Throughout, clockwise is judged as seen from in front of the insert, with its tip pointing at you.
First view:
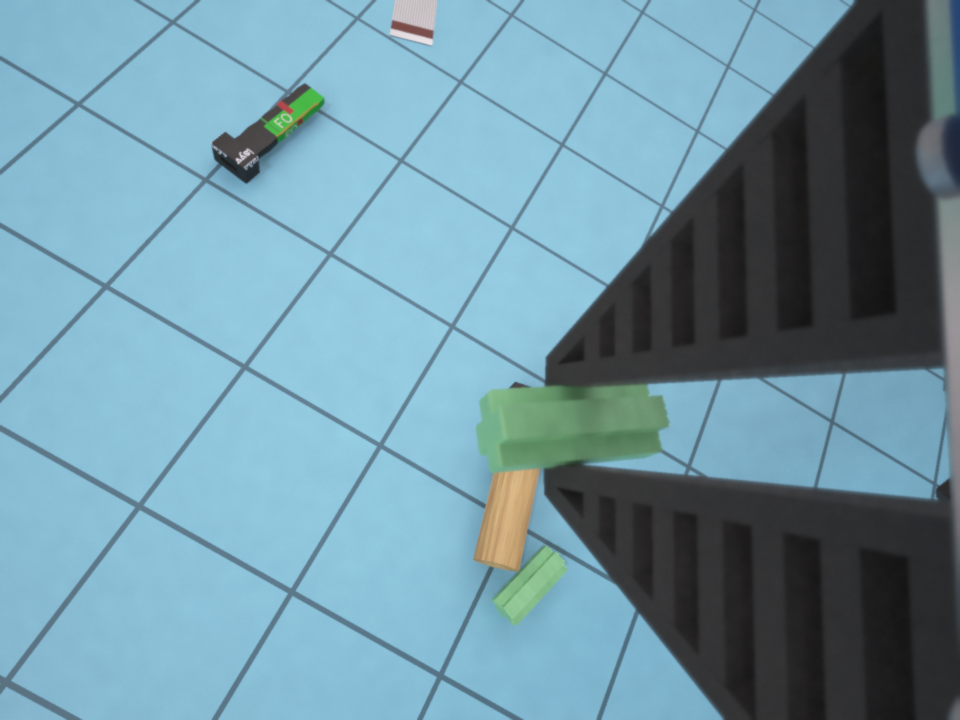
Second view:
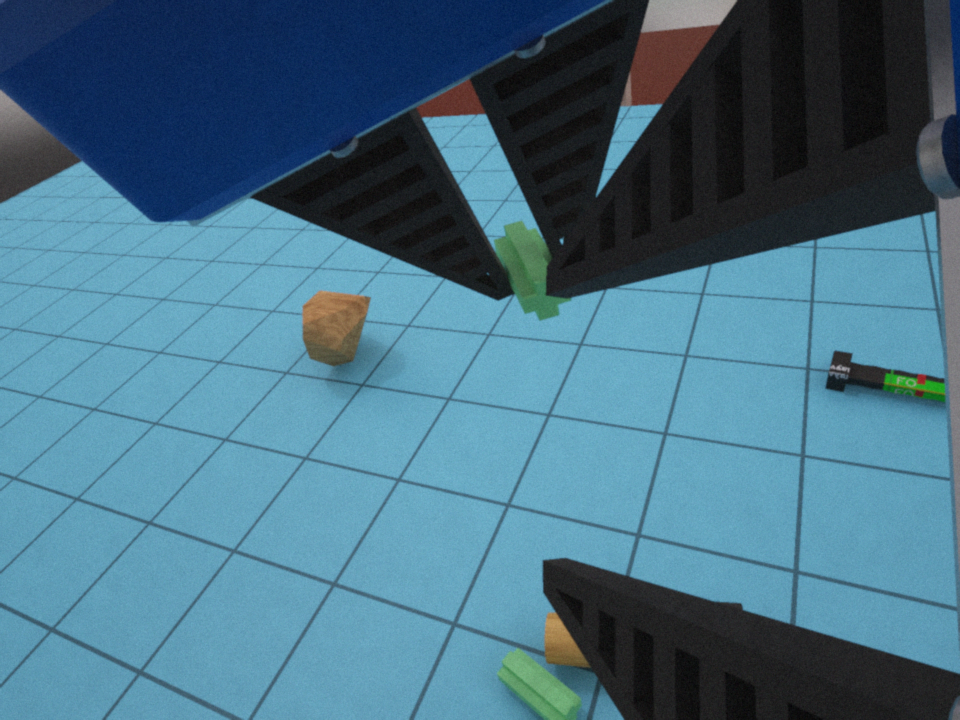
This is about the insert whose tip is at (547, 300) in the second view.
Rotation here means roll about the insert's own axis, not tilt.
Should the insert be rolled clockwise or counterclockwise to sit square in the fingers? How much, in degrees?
15° counterclockwise

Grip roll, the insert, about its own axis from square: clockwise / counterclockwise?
Clockwise
